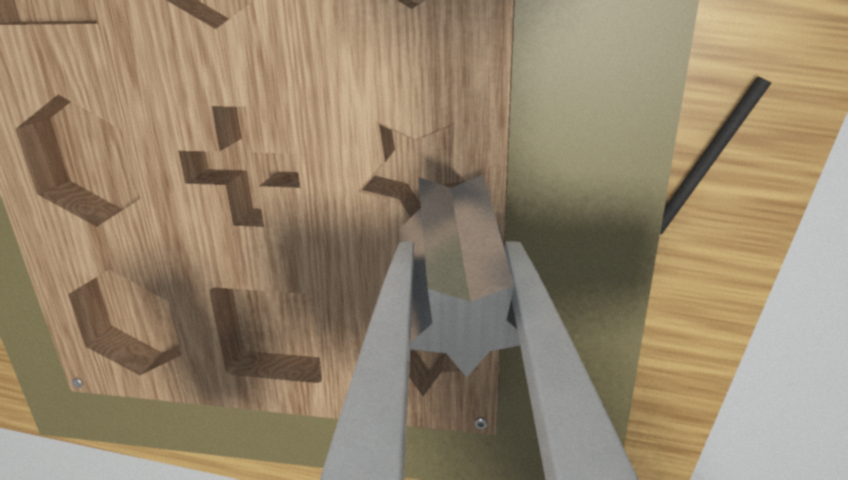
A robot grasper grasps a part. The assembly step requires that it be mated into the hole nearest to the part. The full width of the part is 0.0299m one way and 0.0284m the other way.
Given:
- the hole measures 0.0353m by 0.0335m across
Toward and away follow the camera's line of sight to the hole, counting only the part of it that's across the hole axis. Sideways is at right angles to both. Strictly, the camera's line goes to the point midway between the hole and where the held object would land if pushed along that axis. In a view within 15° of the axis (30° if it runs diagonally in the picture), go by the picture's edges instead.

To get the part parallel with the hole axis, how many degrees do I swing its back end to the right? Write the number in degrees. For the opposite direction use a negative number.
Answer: -15
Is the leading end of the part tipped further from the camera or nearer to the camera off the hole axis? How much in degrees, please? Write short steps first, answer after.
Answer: Leading end at (450, 213)
30 mm back along its center line: (460, 277)
If it were straight, that would be at (435, 259)
The difference has a component of 9.1 px further from the camera
At about 3.51 px/mm, that's 9.1 / 3.51 = 2.6 mm
Its back end leans asin(2.6 / 30) = 5° that way, so its leading end points nearer to the camera
=> 5° nearer
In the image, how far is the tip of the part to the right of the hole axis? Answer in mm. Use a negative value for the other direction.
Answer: 13.7
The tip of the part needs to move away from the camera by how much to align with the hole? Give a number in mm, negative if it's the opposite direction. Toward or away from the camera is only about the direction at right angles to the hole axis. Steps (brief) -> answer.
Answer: Leading end at (450, 213), hole at (416, 174)
Gap along the axis ≈ 5.5 mm
Pushed straight in, it lands at (452, 206)
Its miss has a component of 14.9 px further from the camera
Scale that way ≈ 3.08 px/mm
Offset = 14.9 / 3.08 = 4.8 mm
=> -4.8
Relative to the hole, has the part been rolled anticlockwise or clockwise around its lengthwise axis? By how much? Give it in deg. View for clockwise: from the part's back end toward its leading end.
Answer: 1° clockwise
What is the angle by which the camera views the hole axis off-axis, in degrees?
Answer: 21
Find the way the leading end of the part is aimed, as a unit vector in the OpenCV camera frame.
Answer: [-0.05, -0.58, 0.82]
